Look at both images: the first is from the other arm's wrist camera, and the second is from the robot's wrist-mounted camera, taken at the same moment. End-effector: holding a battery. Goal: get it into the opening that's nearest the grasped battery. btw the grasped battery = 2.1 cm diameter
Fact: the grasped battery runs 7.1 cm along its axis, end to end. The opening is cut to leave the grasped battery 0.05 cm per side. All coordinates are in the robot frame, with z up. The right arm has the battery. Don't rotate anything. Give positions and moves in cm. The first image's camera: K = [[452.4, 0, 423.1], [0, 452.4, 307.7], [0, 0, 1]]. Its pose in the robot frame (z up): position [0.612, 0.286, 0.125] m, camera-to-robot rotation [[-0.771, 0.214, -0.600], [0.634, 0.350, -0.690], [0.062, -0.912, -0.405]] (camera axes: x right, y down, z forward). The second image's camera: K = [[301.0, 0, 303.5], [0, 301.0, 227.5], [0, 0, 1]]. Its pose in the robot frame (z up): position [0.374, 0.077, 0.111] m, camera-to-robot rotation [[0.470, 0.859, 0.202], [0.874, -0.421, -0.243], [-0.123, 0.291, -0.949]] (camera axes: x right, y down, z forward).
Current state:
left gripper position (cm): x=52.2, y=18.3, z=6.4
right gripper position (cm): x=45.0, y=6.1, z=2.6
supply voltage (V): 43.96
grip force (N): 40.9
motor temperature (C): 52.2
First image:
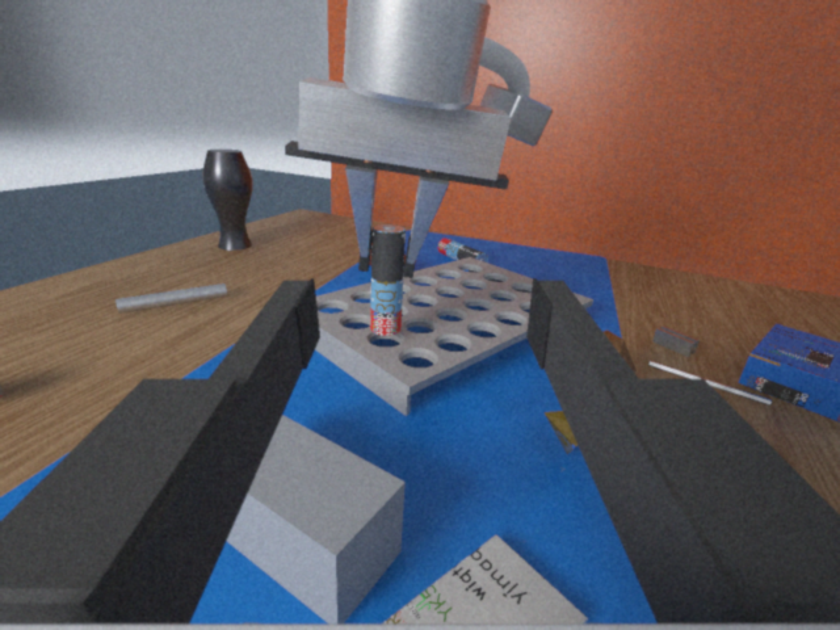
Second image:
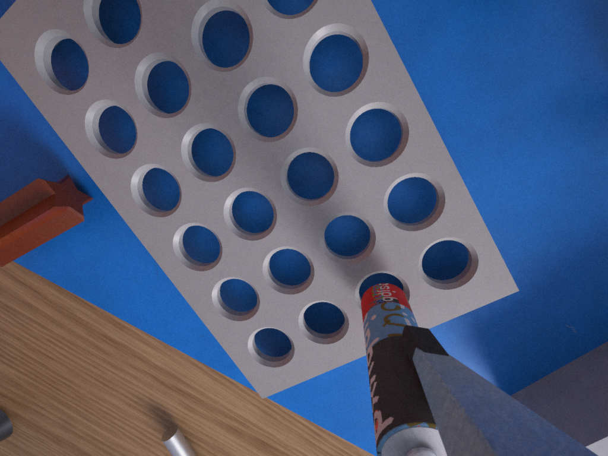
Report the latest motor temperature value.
52.2 C
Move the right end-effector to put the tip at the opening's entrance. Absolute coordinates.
x=45.0, y=6.1, z=1.9
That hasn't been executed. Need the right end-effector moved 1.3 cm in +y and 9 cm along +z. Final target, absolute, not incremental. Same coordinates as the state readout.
x=45.0, y=7.4, z=11.6
